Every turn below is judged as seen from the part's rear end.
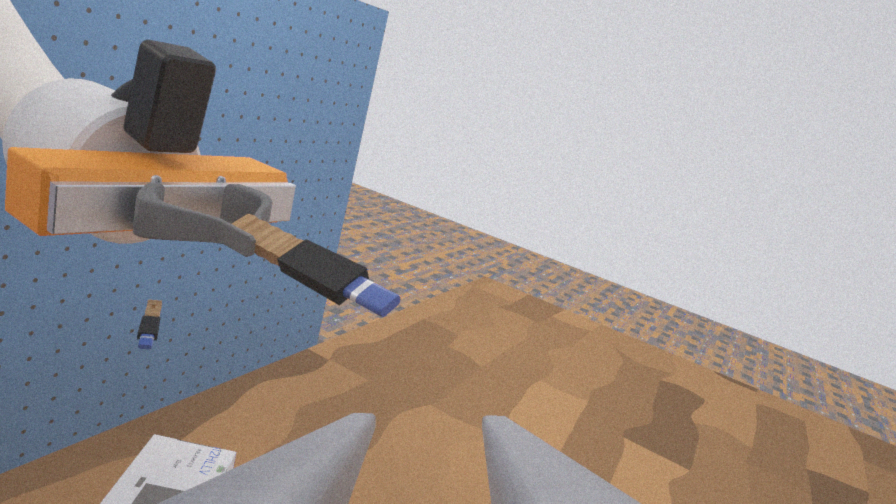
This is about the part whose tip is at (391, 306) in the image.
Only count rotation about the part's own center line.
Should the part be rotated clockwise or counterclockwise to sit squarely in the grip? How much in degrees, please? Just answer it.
counterclockwise, 29°
